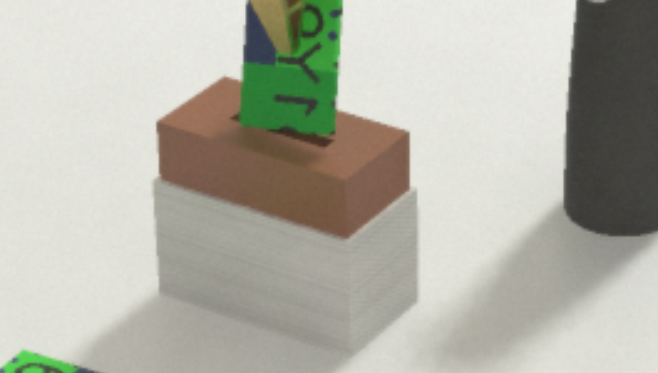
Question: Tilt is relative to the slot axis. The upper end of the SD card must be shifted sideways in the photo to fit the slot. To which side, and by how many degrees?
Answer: Left, 6°
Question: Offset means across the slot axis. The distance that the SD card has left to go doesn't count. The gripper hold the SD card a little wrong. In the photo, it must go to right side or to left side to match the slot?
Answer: Left side
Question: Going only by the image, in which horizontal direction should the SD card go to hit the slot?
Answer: Leftward
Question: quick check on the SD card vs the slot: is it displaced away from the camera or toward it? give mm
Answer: toward the camera, 5 mm
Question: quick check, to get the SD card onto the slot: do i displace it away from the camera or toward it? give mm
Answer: away from the camera, 5 mm
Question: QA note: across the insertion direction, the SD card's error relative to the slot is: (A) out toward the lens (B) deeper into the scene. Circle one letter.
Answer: A
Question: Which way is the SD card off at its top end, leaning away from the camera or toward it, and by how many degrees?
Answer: Away from the camera, 24°
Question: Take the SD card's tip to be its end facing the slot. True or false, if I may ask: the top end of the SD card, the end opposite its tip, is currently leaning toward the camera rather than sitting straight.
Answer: False
